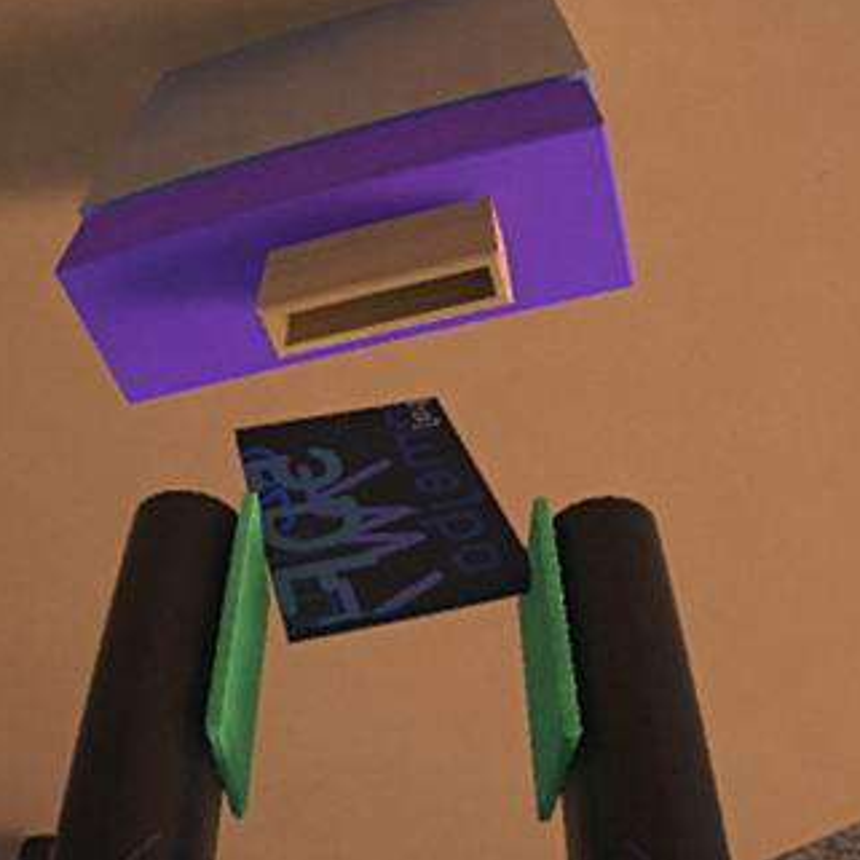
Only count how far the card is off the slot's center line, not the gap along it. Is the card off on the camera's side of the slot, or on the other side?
the other side
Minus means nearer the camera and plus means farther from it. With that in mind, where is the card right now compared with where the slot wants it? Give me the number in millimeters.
+10.2 mm
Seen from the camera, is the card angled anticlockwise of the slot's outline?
No
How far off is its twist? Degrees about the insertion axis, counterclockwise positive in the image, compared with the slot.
-17
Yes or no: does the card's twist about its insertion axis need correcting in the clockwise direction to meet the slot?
No
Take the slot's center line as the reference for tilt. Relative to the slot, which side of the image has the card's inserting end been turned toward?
Left
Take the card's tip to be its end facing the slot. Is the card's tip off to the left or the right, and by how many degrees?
The left, 16°
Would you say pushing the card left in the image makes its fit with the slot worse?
Yes
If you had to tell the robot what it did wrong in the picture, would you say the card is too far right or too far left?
I'd say it's too far left.
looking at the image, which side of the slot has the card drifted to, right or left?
left
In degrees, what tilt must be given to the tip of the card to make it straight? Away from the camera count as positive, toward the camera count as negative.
-7°
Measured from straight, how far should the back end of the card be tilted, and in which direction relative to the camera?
7°, away from the camera
